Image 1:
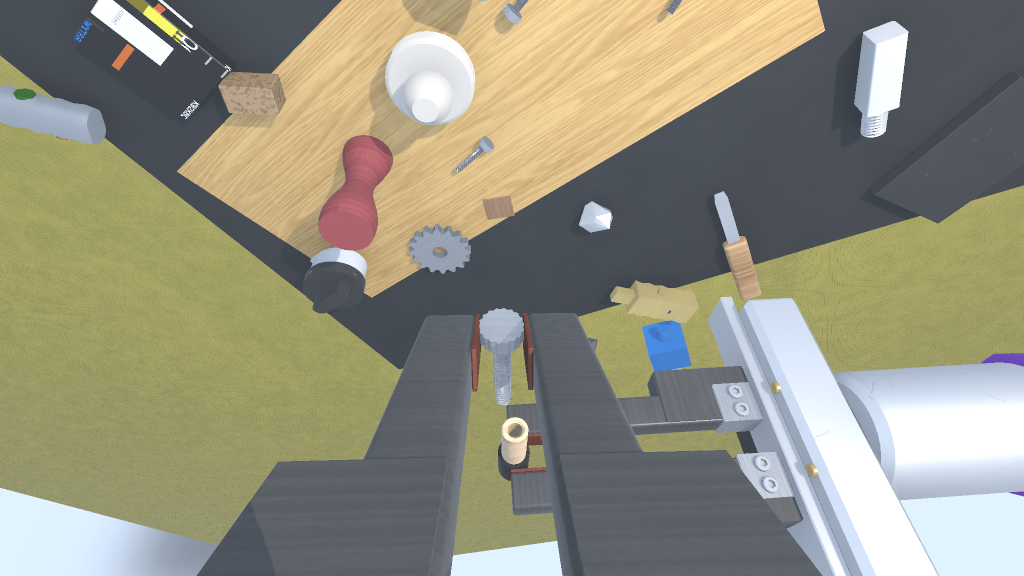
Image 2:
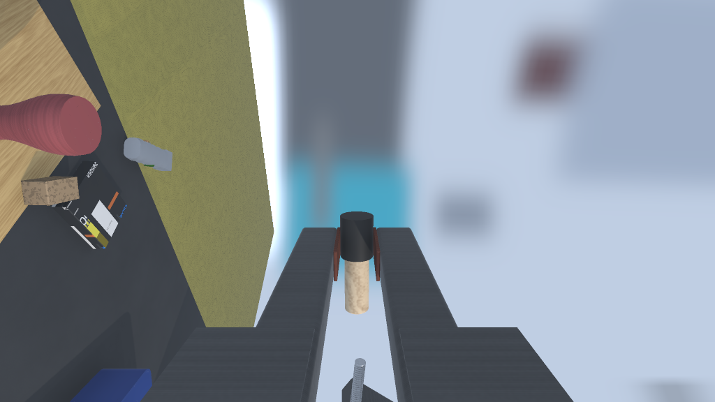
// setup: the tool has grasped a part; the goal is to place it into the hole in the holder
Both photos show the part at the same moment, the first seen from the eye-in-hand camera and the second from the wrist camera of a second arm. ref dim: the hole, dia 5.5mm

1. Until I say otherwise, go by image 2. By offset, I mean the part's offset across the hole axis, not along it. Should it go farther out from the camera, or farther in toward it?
Farther in toward the camera, 4.5 mm.
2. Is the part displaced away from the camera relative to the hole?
Yes
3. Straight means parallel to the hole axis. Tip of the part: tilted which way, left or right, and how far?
6° to the right
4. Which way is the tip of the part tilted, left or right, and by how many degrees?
Right, 6 degrees
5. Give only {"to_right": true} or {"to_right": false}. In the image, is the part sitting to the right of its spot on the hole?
{"to_right": true}
